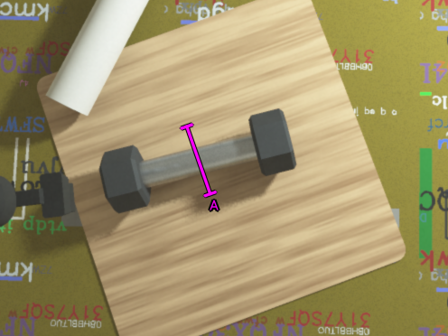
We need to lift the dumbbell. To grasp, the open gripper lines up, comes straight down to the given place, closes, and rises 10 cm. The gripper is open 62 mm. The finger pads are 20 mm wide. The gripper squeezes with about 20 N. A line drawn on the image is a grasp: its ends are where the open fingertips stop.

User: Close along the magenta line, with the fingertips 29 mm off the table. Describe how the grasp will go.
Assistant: It slips out of the fingers as they lift.
